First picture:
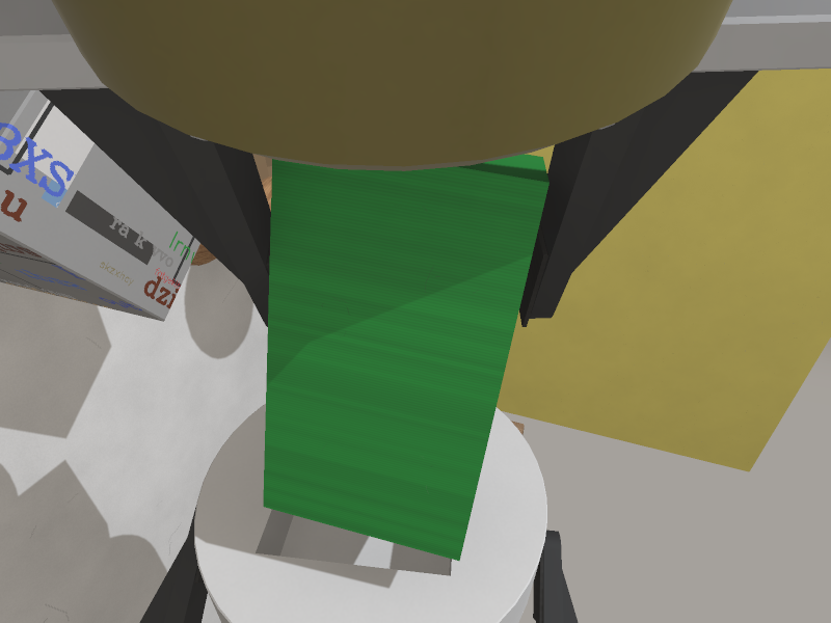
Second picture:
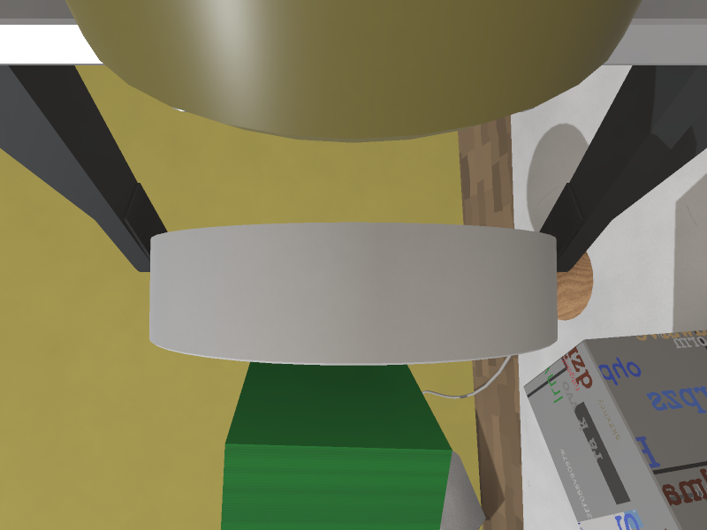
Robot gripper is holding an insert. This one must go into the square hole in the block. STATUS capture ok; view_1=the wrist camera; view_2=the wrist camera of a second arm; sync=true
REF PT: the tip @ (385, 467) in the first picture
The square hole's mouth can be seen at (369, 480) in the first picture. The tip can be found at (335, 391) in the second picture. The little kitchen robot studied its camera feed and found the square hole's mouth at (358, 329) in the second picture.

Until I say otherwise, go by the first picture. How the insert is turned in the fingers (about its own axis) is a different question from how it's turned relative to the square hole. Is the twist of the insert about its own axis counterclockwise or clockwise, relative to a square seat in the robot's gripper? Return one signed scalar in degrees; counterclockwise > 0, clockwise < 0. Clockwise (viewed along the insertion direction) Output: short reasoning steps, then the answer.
Across its tip, its midline runs from (303, 446) to (470, 489)
Square in the fingers, that would run from (297, 459) to (470, 475)
So it's rolled about 13° clockwise
Answer: -13
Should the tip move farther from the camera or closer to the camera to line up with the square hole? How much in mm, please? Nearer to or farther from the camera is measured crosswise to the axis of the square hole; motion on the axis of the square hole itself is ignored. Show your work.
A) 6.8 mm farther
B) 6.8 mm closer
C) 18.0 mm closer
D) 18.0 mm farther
The first picture: tip at (385, 467), square hole at (369, 480)
The second picture: tip at (335, 391), square hole at (358, 329)
Let g be the gap along the axis, d the offset away from the first picture's camera, and s the offset to the right in the first picture
s ≈ 4.1 mm
In the first picture it looks 2.7 mm out along the axis: 0.6 g + 0.8 d - 0.02 s = 2.7
In the second picture it looks 14.3 mm out along the axis: 0.99 g - 0.11 d - 0.02 s = 14.3
Solving: g = 13.8 mm, d = -6.8 mm
Answer: A
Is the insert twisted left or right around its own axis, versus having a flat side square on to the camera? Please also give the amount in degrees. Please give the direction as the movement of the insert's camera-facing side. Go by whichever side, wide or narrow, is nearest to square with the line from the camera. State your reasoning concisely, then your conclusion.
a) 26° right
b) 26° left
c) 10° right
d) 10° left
Across its tip, its midline runs from (303, 446) to (470, 489)
Square to the camera, that would run from (298, 455) to (471, 479)
So it's rolled about 10° left
Answer: d
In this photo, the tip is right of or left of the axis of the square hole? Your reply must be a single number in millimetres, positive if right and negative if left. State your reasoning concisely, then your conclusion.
Tip at (385, 467), square hole at (369, 480)
Gap along the axis ≈ 13.7 mm
Pushed straight in, it lands at (386, 501)
Its miss has a component of 15.8 px right
Scale that way ≈ 3.84 px/mm
Offset = 15.8 / 3.84 = 4.1 mm
Answer: 4.1
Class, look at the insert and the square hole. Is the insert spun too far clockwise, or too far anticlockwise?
clockwise
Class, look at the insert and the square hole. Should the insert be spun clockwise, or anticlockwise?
anticlockwise
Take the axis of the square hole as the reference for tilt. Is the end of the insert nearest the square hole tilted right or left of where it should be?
left
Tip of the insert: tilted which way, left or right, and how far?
8° to the left
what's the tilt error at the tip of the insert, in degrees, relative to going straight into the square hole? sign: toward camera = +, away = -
+11°
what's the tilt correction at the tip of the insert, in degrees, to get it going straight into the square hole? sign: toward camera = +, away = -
-11°
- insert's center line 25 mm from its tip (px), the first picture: (398, 378)
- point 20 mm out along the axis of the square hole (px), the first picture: (366, 429)
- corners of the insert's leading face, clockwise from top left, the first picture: (333, 402), (479, 437), (459, 561), (263, 506)
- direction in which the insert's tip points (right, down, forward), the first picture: [-0.14, 0.91, 0.39]
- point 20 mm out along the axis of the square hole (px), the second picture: (358, 411)
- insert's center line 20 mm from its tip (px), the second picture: (327, 468)
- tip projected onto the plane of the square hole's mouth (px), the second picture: (335, 331)
